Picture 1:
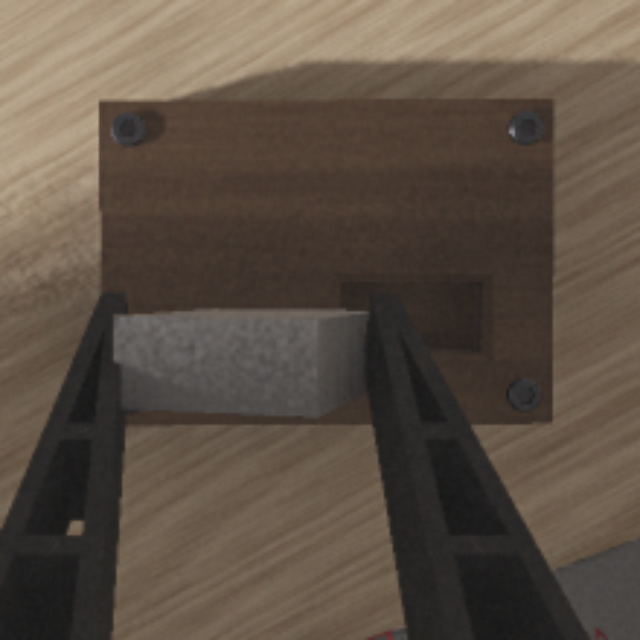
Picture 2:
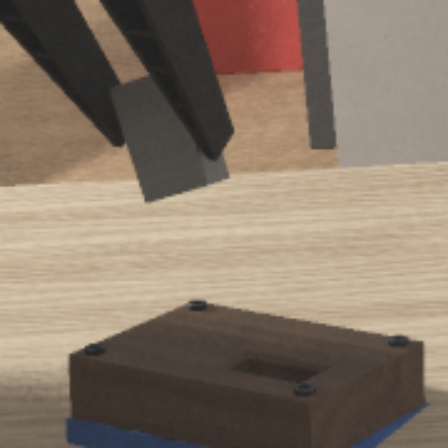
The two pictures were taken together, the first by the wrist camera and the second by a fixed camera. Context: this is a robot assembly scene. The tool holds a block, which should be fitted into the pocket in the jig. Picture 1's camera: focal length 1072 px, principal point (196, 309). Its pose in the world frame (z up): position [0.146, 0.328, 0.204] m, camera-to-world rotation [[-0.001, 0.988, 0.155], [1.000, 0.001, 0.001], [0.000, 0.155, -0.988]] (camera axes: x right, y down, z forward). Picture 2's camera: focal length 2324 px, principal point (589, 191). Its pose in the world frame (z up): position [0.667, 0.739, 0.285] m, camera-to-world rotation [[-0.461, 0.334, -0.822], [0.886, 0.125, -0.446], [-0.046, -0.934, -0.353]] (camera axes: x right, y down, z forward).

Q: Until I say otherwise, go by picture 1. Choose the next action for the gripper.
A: Swing the block's rear end 20° right, pivoting on its leading end. Move the block 26.6 mm right and 2.0 mm up in the image. Then slide it straight in.
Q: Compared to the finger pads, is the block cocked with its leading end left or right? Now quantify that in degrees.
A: Right, 20°
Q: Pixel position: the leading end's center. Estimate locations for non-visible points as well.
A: (293, 347)
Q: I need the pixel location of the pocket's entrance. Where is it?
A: (412, 318)
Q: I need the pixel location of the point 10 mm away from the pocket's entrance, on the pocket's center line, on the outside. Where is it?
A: (424, 320)
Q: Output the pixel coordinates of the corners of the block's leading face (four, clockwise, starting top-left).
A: (213, 309), (378, 310), (378, 387), (213, 381)
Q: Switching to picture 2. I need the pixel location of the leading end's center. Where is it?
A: (188, 190)
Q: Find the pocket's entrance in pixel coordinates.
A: (273, 366)
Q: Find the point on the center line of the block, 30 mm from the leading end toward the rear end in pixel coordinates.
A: (155, 90)
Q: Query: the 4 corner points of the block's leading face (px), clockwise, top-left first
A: (145, 203), (168, 196), (230, 177), (208, 185)
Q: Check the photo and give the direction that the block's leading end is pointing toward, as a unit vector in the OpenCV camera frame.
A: [0.29, 0.95, 0.07]
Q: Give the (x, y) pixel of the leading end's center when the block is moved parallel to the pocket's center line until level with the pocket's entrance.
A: (193, 354)
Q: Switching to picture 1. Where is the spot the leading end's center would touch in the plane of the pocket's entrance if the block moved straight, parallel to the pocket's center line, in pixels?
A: (269, 328)
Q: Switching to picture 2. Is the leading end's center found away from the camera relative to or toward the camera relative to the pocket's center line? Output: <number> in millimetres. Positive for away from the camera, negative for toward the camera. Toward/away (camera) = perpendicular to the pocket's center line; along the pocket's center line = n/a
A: 14.2
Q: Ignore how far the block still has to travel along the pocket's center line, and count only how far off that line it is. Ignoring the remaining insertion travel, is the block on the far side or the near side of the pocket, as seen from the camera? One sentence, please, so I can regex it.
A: It is on the far side.
